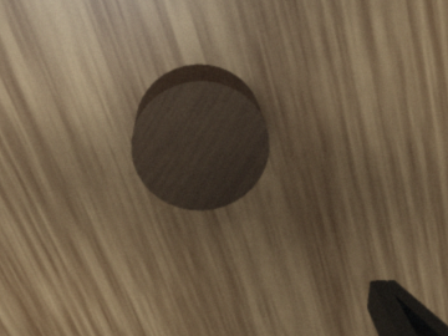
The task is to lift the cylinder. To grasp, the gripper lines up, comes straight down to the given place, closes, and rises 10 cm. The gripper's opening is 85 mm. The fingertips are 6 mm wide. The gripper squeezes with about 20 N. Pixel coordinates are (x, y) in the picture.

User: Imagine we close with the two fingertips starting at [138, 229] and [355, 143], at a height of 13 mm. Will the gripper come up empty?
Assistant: Yes
